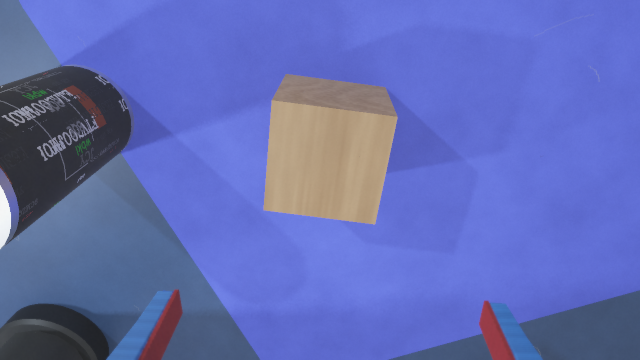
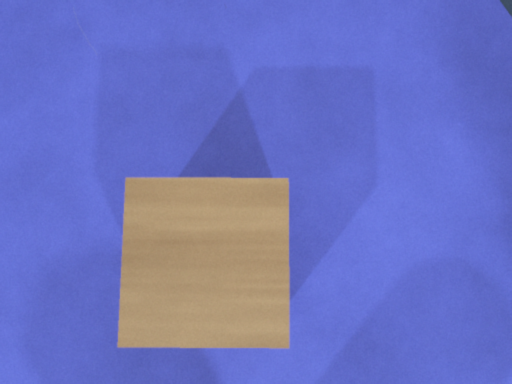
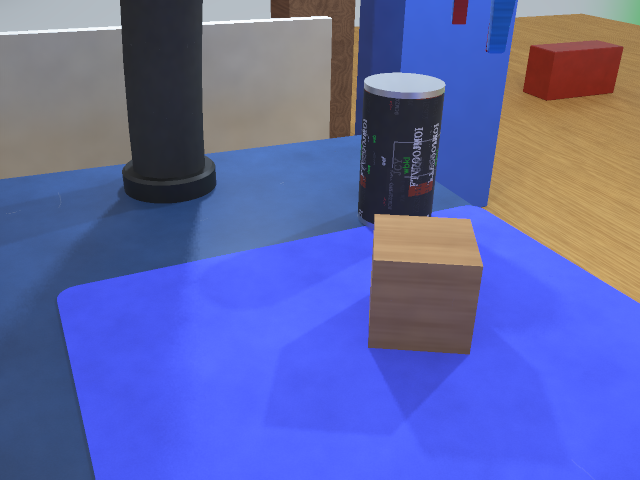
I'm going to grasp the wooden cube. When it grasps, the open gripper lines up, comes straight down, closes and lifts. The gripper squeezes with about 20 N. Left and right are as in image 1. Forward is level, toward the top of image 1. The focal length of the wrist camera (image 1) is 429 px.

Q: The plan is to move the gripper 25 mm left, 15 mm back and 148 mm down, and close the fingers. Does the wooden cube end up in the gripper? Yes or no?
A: No
